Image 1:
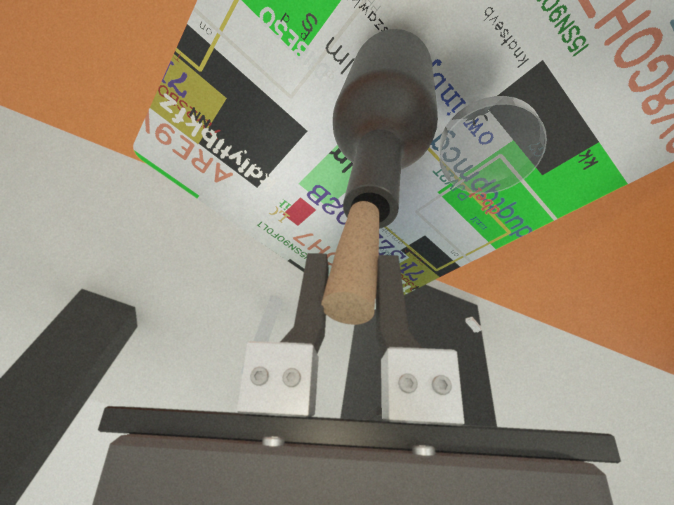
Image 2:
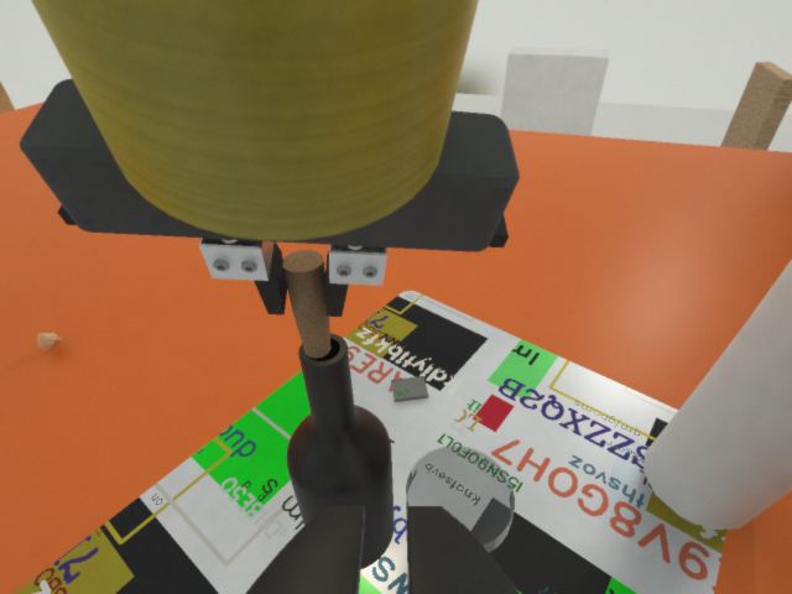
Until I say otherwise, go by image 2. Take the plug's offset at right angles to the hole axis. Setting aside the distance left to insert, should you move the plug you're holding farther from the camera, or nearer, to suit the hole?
Farther
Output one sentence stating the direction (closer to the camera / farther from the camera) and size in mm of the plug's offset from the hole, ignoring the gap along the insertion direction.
The plug is 0.8 mm closer to the camera.
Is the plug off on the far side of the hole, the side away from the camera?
No
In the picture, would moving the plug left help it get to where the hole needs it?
No
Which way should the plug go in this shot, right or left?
It should go right.
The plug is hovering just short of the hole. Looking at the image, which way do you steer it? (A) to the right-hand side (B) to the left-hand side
A
